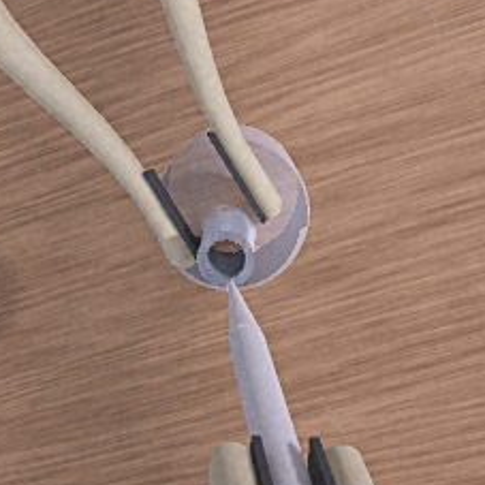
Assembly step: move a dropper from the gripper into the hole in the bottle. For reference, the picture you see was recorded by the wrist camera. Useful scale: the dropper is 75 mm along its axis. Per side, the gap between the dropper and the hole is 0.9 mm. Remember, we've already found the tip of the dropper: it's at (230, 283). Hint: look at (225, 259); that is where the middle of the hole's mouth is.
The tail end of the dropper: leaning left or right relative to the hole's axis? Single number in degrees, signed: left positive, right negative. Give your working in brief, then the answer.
Tip at (230, 283)
50 mm back along its center line: (266, 411)
If it were straight, that would be at (226, 359)
The difference has a component of 40.1 px right
At about 7.36 px/mm, that's 40.1 / 7.36 = 5.4 mm
Its tail end leans asin(5.4 / 50) = 6° that way, so its tip points left
Answer: -6
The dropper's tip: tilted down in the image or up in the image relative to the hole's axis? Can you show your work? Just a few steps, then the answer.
Tip at (230, 283)
50 mm back along its center line: (266, 411)
If it were straight, that would be at (226, 359)
The difference has a component of 52.4 px down in the image
At about 7.17 px/mm, that's 52.4 / 7.17 = 7.3 mm
Its tail end leans asin(7.3 / 50) = 8° that way, so its tip points up in the image
Answer: Up
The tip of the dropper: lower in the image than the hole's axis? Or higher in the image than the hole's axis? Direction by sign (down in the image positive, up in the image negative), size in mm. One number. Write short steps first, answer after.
Tip at (230, 283), hole at (225, 259)
Gap along the axis ≈ 1.8 mm
Pushed straight in, it lands at (231, 281)
Its miss has a component of 22.6 px down in the image
Scale that way ≈ 5.26 px/mm
Offset = 22.6 / 5.26 = 4.3 mm
Answer: 4.3
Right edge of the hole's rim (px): (245, 259)
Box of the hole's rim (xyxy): [205, 239, 245, 278]
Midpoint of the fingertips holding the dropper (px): (282, 472)
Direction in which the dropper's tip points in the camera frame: [0.01, -0.21, 0.98]
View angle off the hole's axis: 10 degrees
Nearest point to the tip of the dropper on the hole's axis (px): (225, 260)
